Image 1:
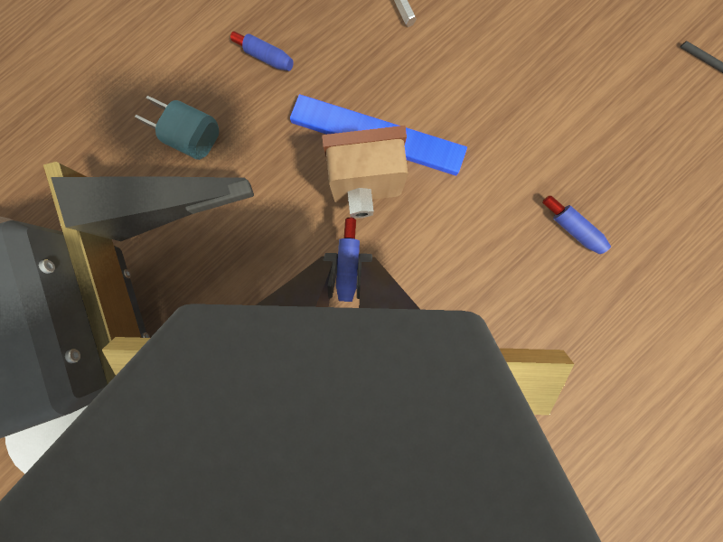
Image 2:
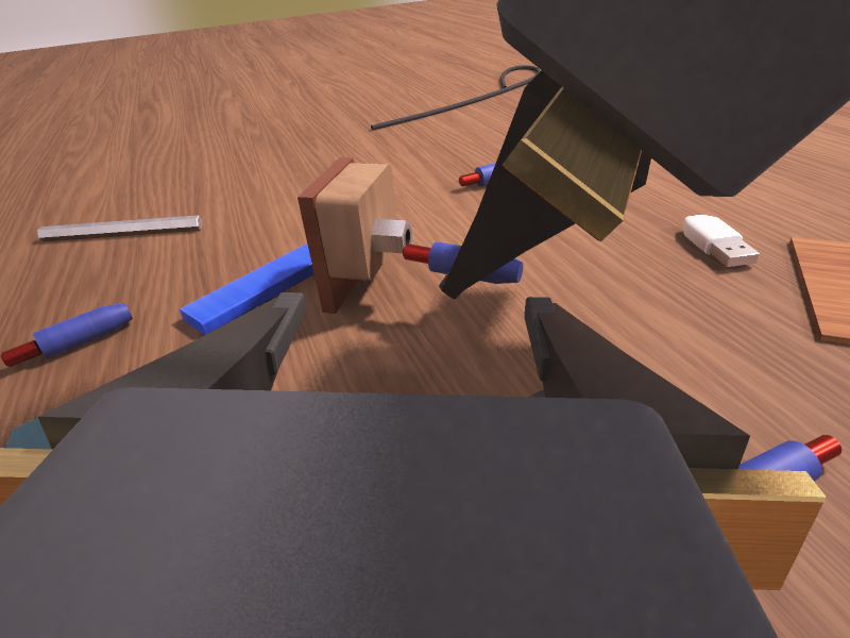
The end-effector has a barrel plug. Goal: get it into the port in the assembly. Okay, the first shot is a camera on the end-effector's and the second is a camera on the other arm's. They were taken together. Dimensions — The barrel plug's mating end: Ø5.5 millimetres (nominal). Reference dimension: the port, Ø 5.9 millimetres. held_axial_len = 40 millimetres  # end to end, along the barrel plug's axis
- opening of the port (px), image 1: (361, 214)
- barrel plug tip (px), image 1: (350, 218)
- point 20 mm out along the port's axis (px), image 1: (366, 255)
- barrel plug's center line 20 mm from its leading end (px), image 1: (348, 258)
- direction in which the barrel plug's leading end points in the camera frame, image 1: [0.06, -0.99, 0.09]
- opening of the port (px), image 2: (407, 237)
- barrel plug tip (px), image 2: (405, 251)
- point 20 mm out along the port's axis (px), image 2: (464, 241)
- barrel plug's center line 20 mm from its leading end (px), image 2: (459, 261)
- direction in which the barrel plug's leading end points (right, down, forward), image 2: [-0.91, -0.21, 0.37]
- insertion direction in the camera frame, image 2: [-0.96, -0.10, 0.25]
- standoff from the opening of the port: 0.5 mm
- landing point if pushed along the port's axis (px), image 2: (403, 251)
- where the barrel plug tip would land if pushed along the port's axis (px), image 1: (350, 217)
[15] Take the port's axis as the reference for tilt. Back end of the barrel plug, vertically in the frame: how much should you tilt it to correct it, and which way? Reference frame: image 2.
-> 5°, up
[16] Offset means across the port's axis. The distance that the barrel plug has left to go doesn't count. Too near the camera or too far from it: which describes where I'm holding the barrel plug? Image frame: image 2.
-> Too near the camera.
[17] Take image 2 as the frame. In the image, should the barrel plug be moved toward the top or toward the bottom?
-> Top
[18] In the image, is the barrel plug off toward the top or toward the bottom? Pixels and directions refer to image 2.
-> Bottom
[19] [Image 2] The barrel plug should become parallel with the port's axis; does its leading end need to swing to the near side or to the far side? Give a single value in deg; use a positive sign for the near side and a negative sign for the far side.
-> +8
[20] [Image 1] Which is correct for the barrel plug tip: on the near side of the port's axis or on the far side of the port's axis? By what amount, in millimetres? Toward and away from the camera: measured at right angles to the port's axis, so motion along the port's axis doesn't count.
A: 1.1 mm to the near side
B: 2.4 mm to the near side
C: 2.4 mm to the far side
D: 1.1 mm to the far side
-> C
